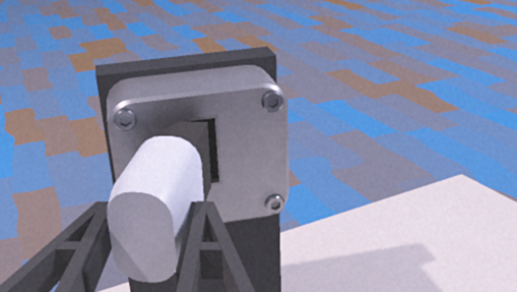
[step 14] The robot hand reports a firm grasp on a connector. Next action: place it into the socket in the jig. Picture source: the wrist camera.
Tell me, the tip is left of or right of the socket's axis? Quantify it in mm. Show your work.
Tip at [186, 154], socket at [193, 153]
Gap along the axis ≈ 3.7 mm
Pushed straight in, it lands at [184, 149]
Its miss has a component of 7.1 px left
Scale that way ≈ 3.24 px/mm
Offset = 7.1 / 3.24 = 2.2 mm
=> Left, 2.2 mm
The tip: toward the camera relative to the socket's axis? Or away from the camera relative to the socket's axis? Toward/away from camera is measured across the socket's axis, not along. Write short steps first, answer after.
Tip at [186, 154], socket at [193, 153]
Gap along the axis ≈ 3.7 mm
Pushed straight in, it lands at [184, 149]
Its miss has a component of 7.0 px toward the camera
Scale that way ≈ 2.93 px/mm
Offset = 7.0 / 2.93 = 2.4 mm
=> Toward
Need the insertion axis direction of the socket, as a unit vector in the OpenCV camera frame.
[-0.19, -0.42, 0.89]
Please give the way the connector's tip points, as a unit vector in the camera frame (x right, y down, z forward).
[0.17, -0.45, 0.88]
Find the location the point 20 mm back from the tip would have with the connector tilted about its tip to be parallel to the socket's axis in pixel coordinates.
[196, 184]
